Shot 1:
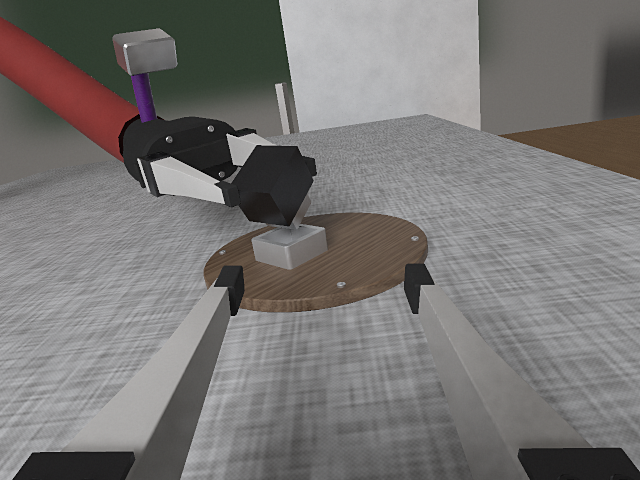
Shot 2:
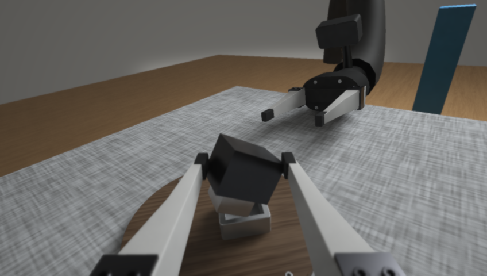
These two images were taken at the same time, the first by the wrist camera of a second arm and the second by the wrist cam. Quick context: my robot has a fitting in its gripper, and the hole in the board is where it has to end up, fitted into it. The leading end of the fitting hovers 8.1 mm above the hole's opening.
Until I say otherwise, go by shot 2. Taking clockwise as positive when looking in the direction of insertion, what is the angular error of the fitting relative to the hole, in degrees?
-12.4°

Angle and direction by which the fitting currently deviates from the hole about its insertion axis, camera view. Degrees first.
12.4° counterclockwise

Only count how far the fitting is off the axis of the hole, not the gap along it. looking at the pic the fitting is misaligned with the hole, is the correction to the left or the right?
to the right

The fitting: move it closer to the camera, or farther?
Farther

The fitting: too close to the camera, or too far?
Too close

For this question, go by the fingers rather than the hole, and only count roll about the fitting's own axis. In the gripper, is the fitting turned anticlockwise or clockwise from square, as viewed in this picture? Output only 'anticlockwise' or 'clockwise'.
anticlockwise

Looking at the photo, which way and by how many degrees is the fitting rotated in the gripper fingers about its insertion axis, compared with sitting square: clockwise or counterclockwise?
counterclockwise, 23.7°

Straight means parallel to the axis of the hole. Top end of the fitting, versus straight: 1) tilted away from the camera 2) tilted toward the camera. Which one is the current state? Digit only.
1

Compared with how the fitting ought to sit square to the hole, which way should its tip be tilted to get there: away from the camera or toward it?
Away from the camera
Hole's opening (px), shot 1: (288, 233)
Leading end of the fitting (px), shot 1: (289, 214)
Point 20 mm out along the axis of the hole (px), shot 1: (282, 203)
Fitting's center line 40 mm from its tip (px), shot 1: (264, 170)
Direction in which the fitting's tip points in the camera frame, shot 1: [0.32, 0.60, 0.73]
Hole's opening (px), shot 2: (242, 203)
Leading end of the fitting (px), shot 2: (226, 204)
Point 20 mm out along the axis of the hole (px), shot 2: (240, 180)
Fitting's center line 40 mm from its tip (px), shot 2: (250, 152)
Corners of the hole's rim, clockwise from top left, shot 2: (222, 193), (256, 188), (263, 213), (225, 219)
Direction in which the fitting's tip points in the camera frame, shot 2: [-0.40, 0.90, 0.17]
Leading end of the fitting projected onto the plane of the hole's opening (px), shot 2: (228, 213)
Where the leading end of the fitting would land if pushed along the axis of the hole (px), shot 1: (291, 226)

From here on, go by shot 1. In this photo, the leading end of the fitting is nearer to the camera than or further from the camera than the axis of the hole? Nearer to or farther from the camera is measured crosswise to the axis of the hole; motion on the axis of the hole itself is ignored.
Further

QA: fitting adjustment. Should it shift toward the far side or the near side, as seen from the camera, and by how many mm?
Near side, 13.6 mm

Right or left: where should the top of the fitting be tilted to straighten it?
right

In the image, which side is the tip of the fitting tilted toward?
Right
